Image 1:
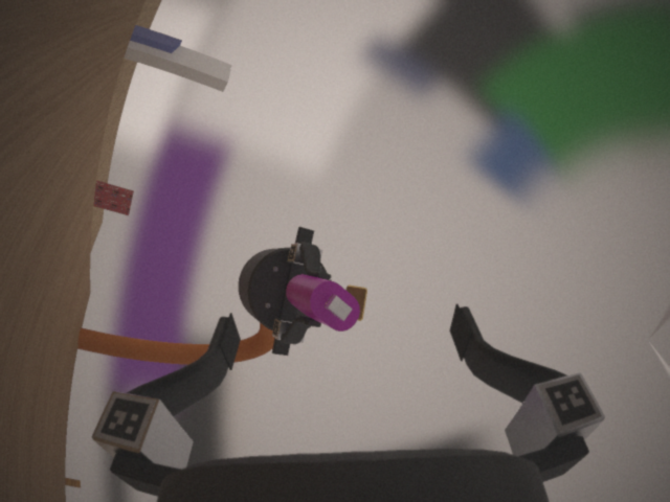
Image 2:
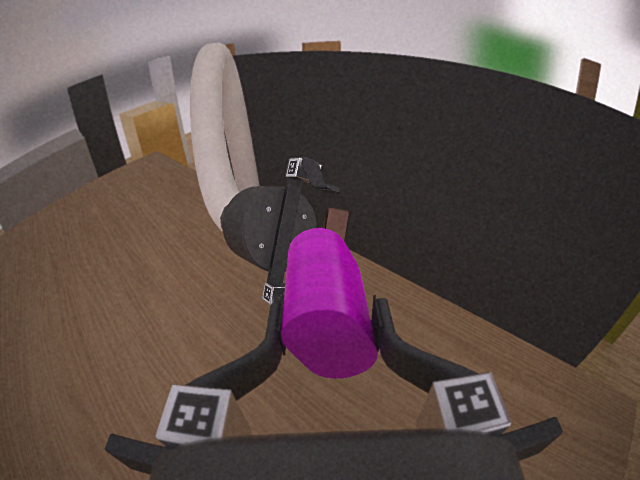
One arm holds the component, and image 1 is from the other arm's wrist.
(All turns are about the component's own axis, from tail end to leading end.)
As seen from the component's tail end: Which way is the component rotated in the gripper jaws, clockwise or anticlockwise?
Anticlockwise
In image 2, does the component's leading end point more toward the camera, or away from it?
Away
